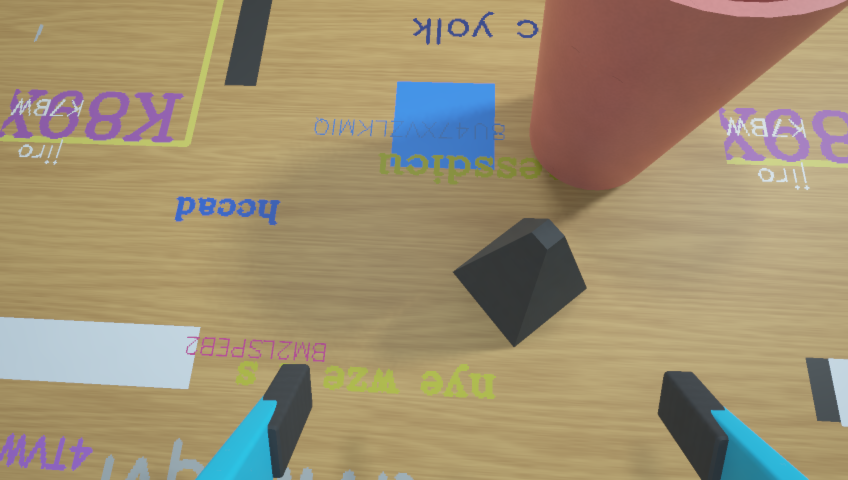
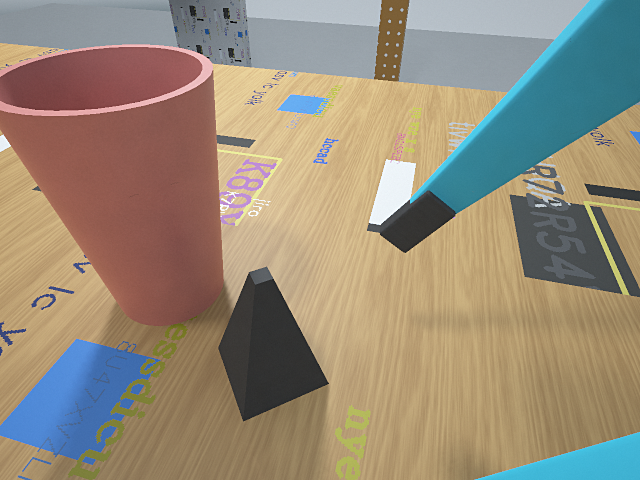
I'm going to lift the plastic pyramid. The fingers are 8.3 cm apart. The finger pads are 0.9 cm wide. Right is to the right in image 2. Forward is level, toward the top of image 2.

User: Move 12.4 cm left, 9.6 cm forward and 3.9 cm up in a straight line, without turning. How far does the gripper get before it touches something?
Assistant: About 13.9 cm
